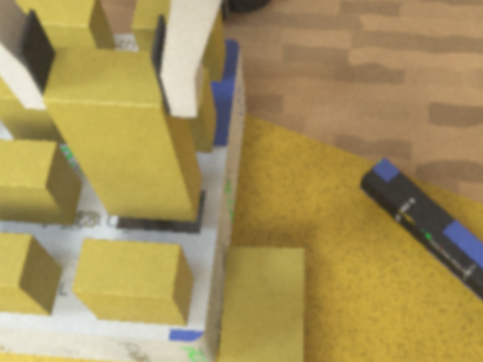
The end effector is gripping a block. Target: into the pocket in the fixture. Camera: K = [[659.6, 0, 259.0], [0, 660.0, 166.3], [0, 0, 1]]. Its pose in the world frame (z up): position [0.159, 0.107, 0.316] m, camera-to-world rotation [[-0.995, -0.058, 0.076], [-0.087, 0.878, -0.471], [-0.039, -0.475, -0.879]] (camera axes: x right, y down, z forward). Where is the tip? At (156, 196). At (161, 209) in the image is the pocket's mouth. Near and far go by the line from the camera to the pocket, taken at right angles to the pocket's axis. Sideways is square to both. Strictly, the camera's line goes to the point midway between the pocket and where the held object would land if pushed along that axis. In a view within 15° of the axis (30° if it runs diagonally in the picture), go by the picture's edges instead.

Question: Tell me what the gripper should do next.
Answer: It's lined up and straight, so guide it straight in.
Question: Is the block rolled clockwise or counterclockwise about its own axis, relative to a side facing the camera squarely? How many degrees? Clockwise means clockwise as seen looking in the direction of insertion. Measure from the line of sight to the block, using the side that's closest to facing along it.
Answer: Clockwise, 28.7 degrees
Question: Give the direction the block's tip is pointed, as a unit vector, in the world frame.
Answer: [0.00, 0.00, -1.00]
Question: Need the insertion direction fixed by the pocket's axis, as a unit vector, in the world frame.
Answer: [0.00, 0.00, -1.00]
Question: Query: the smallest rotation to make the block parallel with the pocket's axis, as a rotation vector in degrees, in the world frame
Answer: [0, 0, 0]
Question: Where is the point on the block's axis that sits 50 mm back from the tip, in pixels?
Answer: (131, 136)
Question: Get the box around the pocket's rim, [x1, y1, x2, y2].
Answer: [115, 185, 206, 234]
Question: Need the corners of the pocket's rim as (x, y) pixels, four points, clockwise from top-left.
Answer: (124, 185), (206, 190), (200, 234), (115, 228)
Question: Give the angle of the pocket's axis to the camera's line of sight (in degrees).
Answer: 26.8 degrees
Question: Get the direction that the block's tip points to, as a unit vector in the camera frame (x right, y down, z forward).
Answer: [0.04, 0.48, 0.88]
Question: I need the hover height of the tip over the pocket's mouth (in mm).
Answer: 13 mm
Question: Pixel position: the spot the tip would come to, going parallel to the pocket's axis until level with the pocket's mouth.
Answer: (161, 209)
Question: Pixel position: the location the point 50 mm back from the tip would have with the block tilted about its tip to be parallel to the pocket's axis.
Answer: (131, 136)
